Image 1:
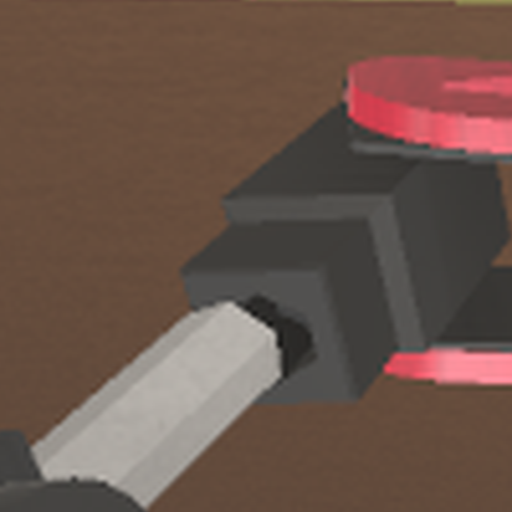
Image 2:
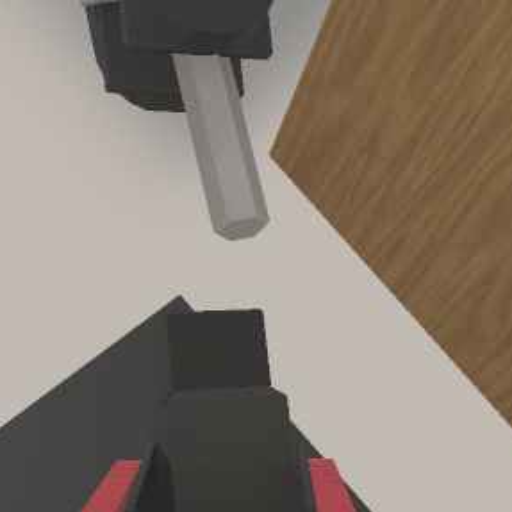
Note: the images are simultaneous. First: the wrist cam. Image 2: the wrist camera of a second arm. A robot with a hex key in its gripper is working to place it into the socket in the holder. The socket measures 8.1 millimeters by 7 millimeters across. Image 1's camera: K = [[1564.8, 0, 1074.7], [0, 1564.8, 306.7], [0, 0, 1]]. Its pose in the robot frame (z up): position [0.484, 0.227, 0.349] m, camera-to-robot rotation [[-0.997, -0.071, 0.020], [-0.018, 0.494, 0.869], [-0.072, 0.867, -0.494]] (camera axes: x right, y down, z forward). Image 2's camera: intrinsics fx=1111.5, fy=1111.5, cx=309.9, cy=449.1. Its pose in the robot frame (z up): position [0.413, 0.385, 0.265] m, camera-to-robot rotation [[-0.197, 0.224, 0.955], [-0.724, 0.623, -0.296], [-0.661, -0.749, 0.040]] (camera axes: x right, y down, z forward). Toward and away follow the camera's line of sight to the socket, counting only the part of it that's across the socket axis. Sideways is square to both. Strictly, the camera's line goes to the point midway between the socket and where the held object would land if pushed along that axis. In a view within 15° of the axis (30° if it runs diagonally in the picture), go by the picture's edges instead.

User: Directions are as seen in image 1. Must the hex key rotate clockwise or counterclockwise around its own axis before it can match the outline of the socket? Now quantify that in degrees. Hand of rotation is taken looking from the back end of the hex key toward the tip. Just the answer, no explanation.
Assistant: counterclockwise, 12 degrees
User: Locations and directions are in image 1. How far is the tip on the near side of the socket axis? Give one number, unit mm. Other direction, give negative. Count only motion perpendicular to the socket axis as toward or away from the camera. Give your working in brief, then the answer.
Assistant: Image 1: tip at (238, 341), socket at (268, 338)
Image 2: tip at (242, 229), socket at (205, 321)
Let g be the gap along the axis, d the offset away from image 1's camera, and s the offset to the right in image 1
s ≈ -1.5 mm
In image 1 it looks 1.4 mm out along the axis: 0.59 g + 0.81 d + 0.01 s = 1.4
In image 2 it looks 11.4 mm out along the axis: 0.97 g - 0.14 d + 0.2 s = 11.4
Solving: g = 11.1 mm, d = -6.4 mm
=> 6.4
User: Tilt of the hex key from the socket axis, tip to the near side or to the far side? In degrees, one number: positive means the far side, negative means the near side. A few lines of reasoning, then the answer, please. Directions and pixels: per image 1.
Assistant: Tip at (238, 341)
10 mm back along its center line: (155, 417)
If it were straight, that would be at (173, 407)
The difference has a component of 20.0 px to the far side
At about 12.18 px/mm, that's 20.0 / 12.18 = 1.6 mm
Its back end leans asin(1.6 / 10) = 9° that way, so its tip points to the near side
=> -9
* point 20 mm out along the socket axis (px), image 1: (147, 467)
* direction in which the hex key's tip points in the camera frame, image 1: [0.11, -0.51, 0.86]
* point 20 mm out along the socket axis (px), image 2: (190, 176)
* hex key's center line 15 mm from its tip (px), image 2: (218, 129)
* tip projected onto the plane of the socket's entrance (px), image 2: (251, 312)
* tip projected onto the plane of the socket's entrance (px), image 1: (300, 278)
